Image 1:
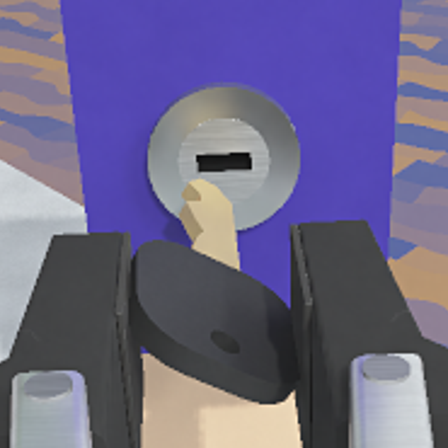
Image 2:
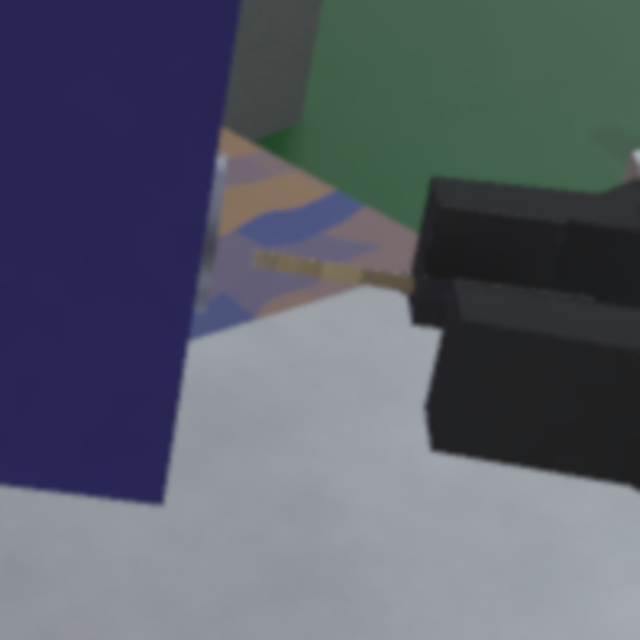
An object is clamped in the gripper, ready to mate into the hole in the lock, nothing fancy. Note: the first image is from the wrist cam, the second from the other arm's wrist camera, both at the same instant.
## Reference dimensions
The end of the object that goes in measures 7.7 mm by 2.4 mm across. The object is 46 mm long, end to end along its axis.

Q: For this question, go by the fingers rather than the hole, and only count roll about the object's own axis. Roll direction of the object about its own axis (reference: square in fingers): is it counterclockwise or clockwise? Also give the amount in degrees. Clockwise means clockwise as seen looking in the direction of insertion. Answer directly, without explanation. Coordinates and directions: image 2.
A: 31° clockwise
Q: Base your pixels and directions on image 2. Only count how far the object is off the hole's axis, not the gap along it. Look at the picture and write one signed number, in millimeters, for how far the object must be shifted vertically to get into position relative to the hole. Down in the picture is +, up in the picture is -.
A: -3 mm
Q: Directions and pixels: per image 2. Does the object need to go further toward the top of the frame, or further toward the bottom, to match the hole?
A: Further toward the top
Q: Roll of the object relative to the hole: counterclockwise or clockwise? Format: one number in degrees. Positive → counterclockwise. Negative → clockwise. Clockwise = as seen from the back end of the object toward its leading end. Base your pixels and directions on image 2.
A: -31
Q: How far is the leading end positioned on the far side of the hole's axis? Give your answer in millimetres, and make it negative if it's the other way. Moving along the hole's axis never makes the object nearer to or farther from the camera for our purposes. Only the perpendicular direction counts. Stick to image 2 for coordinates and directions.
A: -2
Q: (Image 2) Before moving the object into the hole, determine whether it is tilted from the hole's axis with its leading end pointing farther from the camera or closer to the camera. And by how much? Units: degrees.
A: 3° closer
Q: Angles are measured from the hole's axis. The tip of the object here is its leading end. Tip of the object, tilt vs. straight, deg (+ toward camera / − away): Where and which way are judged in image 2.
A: 3°
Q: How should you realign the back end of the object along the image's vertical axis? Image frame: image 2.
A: Tilt it up
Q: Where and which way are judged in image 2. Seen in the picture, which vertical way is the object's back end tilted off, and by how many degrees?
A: Down, 2°
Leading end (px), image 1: x=203, y=188
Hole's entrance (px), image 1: x=224, y=162
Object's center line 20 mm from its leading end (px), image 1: x=209, y=258
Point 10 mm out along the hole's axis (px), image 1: x=226, y=190
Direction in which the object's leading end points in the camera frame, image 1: [-0.06, -0.63, 0.78]
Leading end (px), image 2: x=254, y=258
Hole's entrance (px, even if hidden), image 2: x=215, y=232
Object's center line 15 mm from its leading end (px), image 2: x=355, y=275
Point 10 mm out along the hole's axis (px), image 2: x=283, y=241
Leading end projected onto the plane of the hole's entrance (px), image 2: x=213, y=252
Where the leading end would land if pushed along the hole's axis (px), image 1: x=202, y=171
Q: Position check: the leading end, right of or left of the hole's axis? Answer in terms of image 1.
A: Left
